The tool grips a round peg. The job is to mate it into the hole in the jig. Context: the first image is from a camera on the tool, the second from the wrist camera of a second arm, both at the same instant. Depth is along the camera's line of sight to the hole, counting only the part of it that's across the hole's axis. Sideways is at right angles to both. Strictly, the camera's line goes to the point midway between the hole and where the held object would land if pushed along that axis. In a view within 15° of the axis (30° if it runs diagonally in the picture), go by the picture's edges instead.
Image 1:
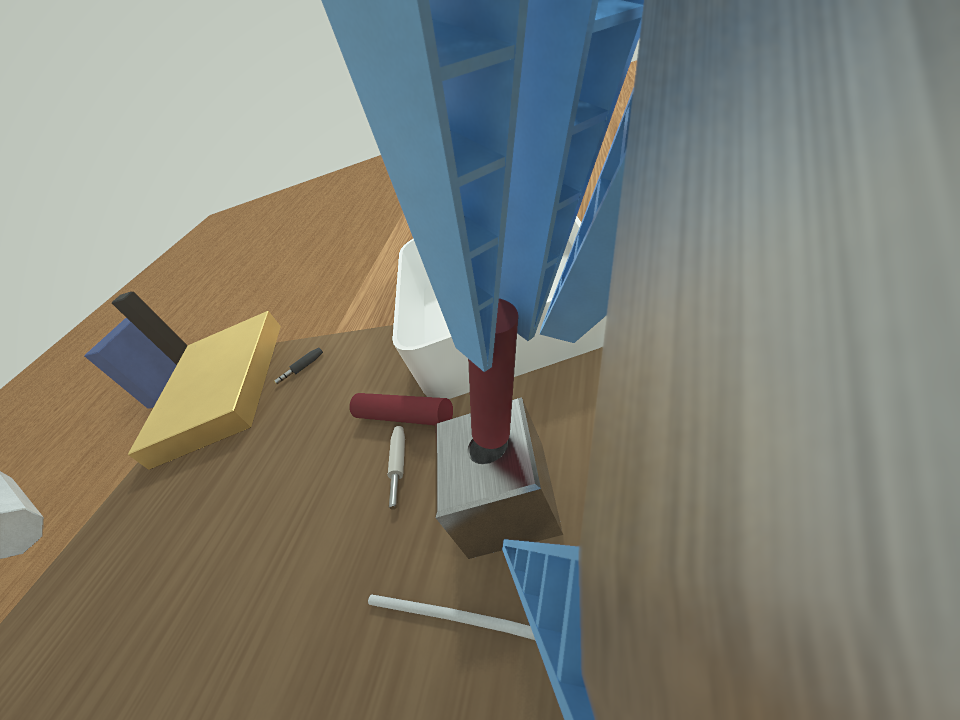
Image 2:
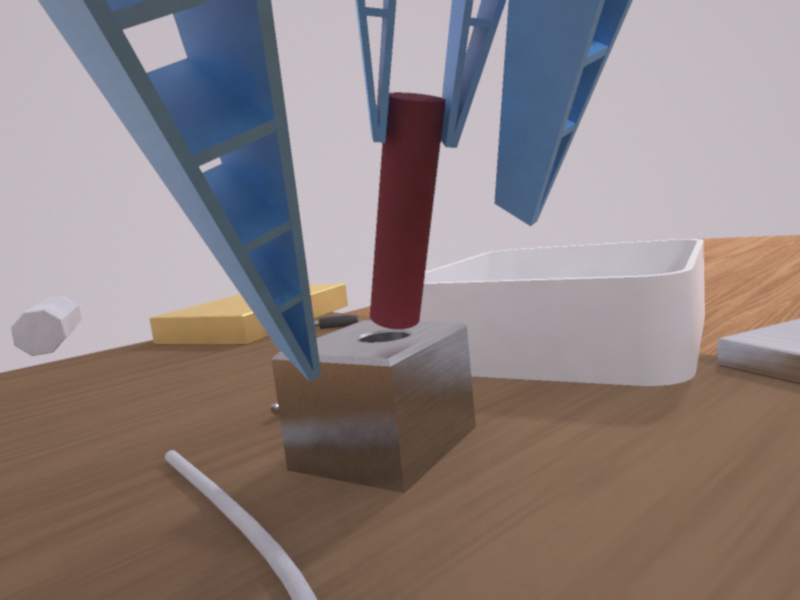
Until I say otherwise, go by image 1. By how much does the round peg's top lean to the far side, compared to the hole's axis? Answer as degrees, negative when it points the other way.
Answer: -15
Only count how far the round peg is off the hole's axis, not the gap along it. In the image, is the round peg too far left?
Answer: No
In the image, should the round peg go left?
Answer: Yes
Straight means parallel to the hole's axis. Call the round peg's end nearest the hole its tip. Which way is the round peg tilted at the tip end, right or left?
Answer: Left
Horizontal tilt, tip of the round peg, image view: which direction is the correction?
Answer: Right
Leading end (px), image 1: (490, 431)
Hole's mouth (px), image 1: (487, 446)
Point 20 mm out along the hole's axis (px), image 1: (469, 412)
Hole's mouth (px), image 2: (384, 335)
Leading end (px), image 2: (394, 317)
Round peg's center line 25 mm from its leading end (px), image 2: (402, 235)
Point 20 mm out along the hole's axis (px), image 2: (376, 267)
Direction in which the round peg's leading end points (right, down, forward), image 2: [-0.09, 0.89, 0.45]
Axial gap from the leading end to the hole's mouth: 5.2 mm
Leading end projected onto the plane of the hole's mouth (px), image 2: (396, 334)
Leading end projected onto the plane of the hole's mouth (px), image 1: (495, 440)
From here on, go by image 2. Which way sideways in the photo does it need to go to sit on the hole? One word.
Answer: left
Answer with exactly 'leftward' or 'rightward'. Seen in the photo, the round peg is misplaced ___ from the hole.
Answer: rightward
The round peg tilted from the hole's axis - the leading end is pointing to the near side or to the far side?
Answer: Far side
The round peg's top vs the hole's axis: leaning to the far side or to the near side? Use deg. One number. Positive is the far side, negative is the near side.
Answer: -18
